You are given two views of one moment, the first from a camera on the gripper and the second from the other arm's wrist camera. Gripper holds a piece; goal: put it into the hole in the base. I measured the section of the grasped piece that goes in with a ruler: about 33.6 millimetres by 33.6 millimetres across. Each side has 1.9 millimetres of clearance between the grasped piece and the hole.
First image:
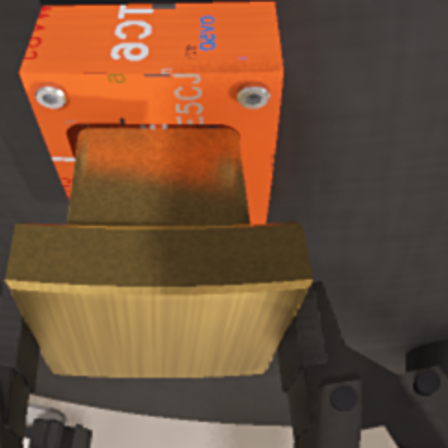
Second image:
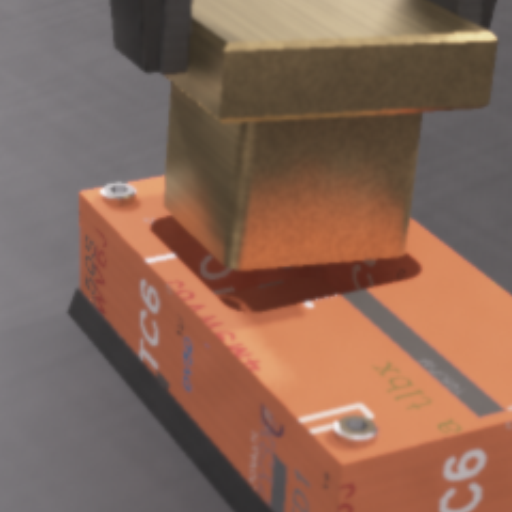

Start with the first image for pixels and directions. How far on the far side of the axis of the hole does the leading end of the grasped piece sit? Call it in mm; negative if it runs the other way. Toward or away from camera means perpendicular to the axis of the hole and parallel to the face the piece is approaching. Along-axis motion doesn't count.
-2.1

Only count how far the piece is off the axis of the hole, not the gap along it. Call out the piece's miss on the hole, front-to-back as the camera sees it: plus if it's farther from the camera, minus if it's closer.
-2.1 mm

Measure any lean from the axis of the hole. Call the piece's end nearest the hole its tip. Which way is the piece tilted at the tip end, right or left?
Left

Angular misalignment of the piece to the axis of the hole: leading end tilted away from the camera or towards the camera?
away

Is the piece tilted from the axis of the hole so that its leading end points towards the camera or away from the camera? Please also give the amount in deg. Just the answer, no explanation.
5.1 degrees away

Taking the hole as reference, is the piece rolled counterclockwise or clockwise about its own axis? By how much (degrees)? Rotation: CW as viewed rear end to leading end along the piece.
5.0 degrees clockwise

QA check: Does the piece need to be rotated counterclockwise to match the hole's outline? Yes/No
Yes
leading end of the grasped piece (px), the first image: (158, 178)
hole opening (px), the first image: (157, 173)
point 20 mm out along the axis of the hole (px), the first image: (150, 250)
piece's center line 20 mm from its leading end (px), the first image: (158, 254)
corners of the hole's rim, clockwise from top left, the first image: (61, 122), (240, 123), (237, 211), (92, 209)
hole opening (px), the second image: (283, 246)
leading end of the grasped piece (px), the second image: (281, 227)
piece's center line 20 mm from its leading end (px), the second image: (291, 117)
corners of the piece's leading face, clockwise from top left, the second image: (157, 200), (327, 188), (412, 255), (229, 271)
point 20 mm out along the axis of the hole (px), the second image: (289, 141)
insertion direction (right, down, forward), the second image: [-0.01, 0.88, 0.47]
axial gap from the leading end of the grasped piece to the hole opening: 2.7 mm
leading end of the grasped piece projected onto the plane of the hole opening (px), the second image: (280, 241)
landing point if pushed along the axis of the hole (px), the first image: (159, 168)

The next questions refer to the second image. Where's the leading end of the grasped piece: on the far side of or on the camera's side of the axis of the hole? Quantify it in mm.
2.0 mm to the far side

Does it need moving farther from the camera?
No.
